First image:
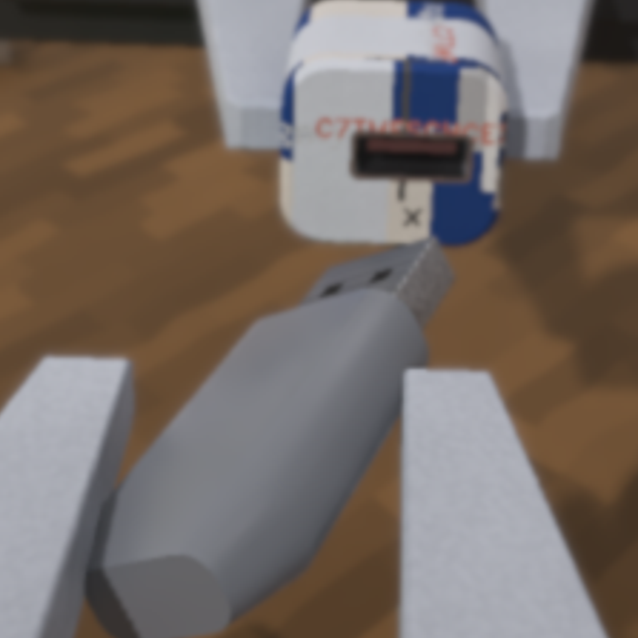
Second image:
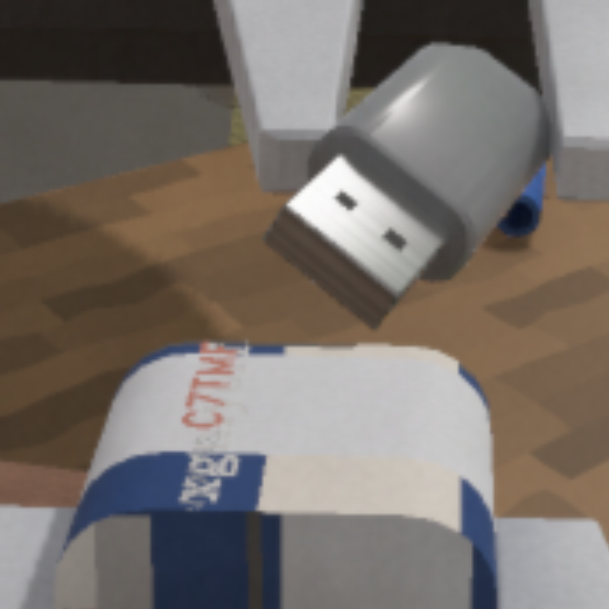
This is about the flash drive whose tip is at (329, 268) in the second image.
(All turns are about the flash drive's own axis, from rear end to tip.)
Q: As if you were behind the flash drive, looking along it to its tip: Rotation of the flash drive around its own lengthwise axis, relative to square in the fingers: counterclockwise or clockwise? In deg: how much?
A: counterclockwise, 30.3°
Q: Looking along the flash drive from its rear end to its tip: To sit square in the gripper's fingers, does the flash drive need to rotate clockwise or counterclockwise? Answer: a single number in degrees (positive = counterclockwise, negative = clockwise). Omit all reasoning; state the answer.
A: -30.3
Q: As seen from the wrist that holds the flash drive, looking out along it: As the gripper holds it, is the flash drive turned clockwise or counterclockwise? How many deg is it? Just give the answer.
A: counterclockwise, 30.3°
